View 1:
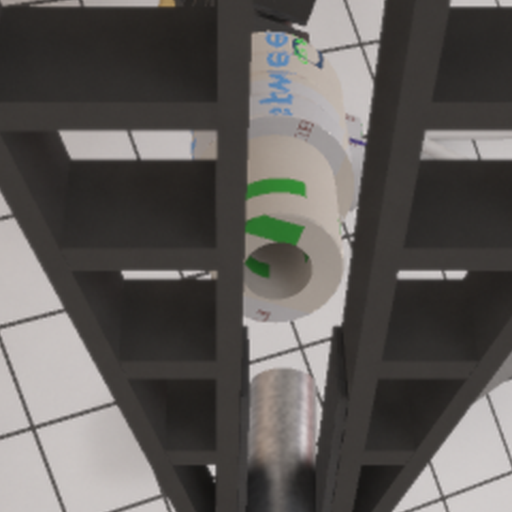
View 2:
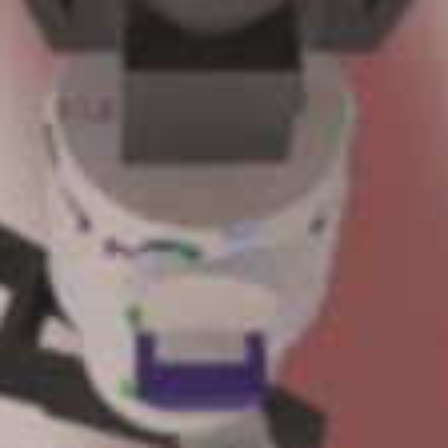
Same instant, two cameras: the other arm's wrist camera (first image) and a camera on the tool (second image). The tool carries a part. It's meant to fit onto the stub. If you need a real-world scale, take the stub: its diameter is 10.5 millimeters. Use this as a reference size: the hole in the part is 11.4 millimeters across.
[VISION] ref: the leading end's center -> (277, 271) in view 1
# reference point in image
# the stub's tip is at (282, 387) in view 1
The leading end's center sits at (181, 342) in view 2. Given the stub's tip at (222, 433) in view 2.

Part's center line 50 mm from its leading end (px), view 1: (266, 99)
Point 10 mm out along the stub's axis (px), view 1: (284, 335)
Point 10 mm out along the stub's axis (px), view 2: (208, 398)
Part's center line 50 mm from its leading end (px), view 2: (202, 99)
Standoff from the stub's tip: 21 mm
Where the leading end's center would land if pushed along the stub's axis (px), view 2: (211, 418)
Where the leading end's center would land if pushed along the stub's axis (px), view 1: (274, 381)
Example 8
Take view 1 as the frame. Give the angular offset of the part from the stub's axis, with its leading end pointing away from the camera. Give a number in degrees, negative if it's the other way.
-11
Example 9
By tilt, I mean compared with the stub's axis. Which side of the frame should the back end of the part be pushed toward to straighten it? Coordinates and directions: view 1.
Right
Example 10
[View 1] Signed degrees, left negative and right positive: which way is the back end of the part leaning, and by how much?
-4°
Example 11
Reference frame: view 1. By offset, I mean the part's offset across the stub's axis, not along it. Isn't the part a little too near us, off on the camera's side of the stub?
Yes
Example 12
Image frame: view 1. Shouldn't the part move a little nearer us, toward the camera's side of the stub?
No
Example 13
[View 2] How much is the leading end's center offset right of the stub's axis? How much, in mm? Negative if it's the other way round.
-1
